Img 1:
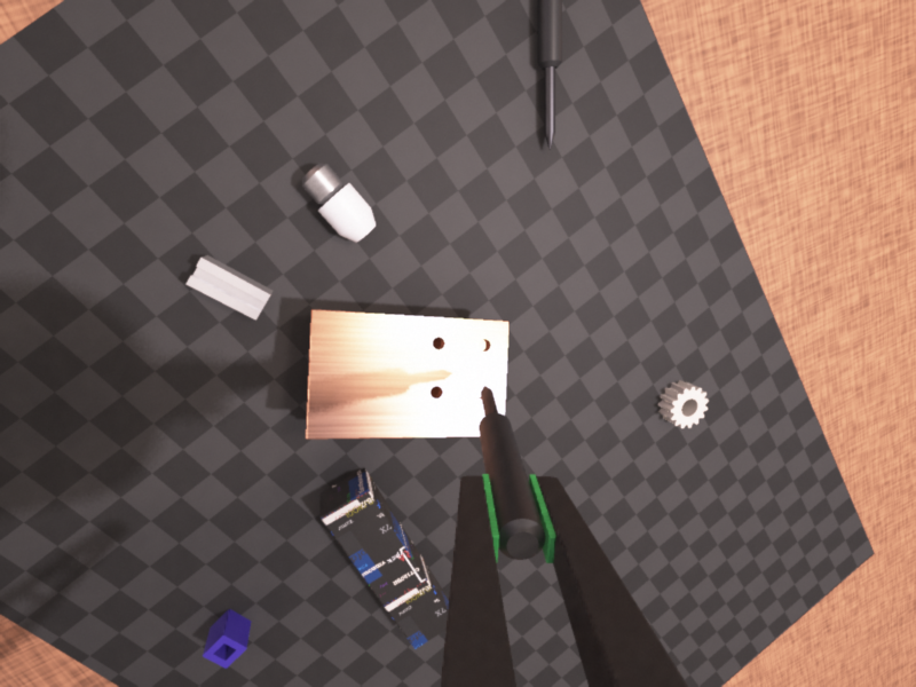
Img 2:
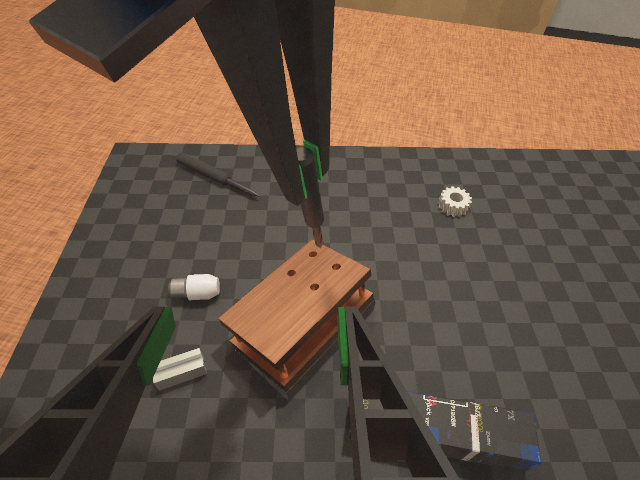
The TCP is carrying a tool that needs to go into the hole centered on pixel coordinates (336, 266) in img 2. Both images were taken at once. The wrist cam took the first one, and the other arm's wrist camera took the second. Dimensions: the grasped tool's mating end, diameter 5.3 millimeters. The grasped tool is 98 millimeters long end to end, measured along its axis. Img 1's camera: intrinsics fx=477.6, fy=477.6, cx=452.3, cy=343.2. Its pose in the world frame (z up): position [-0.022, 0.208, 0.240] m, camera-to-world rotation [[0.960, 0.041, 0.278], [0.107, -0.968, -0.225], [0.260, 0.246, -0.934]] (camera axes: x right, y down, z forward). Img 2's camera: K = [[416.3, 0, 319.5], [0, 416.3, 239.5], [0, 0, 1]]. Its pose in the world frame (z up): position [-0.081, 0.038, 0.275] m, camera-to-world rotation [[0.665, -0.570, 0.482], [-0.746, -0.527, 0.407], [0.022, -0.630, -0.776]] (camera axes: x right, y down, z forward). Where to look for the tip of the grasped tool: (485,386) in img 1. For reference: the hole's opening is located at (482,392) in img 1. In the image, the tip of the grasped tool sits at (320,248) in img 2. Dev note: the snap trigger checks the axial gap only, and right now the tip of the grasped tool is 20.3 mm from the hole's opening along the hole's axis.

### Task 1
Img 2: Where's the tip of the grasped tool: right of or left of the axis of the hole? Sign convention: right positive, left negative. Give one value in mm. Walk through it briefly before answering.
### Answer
Tip at (320,248), hole at (336,266)
Gap along the axis ≈ 20.3 mm
Pushed straight in, it lands at (324,269)
Its miss has a component of 11.9 px left
Scale that way ≈ 1.45 px/mm
Offset = 11.9 / 1.45 = 8.2 mm
Answer: -8.2
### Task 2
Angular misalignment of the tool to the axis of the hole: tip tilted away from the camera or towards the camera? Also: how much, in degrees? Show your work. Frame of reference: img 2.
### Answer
If it were straight, the tool would be seen about 47° from end-on
It's seen about 26° from end-on
Its back end leans 47 - 26 = 21° towards the camera, so its tip points away from the camera
Answer: 21° away
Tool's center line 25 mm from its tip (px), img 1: (490,411)
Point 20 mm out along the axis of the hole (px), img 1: (498,398)
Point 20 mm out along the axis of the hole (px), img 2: (332,245)
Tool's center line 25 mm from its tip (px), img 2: (316,230)
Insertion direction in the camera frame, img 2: [0.15, 0.73, 0.66]
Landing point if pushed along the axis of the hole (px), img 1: (470,381)
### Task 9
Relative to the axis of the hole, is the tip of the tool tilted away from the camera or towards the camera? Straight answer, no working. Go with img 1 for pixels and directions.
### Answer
Away
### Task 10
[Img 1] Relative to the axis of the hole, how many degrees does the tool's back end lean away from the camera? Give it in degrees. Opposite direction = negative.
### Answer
-9
